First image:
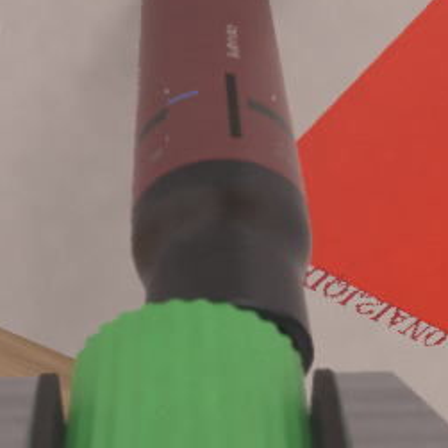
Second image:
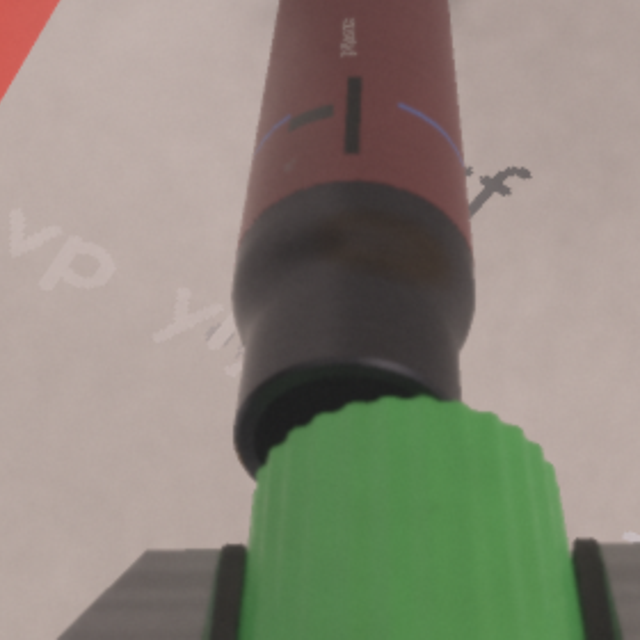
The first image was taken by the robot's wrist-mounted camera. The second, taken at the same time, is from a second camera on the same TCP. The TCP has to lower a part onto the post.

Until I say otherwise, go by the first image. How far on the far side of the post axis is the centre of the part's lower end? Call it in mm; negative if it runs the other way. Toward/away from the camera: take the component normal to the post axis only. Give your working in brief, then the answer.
The first image: leading end at (187, 380), post at (229, 360)
The second image: leading end at (406, 502), post at (348, 443)
Let g be the gap along the axis, d the offset away from the first image's camera, and s the offset to the right in the first image
s ≈ -4.6 mm
In the first image it looks 1.8 mm out along the axis: 0.8 g + 0.61 d + 0.02 s = 1.8
In the second image it looks 4.4 mm out along the axis: 0.75 g - 0.65 d + 0.06 s = 4.4
Solving: g = 4.2 mm, d = -2.4 mm
Final answer: -2.4
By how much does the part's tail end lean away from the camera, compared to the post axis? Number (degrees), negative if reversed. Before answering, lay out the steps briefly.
If it were straight, the part would be seen about 54° from end-on
It's seen about 53° from end-on
Its tail end leans 54 - 53 = 1° toward the camera, so its leading end points away from the camera
Final answer: -1
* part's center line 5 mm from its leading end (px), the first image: (188, 421)
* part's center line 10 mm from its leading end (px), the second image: (409, 617)
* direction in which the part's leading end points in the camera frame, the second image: [-0.01, -0.55, 0.84]
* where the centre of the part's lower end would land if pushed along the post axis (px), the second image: (405, 461)
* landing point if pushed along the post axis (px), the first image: (187, 347)
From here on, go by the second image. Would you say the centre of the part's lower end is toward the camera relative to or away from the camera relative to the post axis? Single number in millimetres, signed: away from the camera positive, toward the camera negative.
2.1
